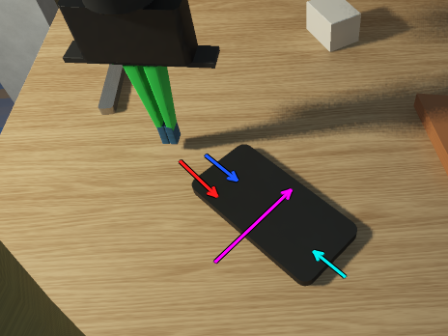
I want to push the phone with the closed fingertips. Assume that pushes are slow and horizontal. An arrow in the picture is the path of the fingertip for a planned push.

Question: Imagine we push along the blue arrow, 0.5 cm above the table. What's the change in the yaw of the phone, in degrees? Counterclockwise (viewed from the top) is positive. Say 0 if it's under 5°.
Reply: 0
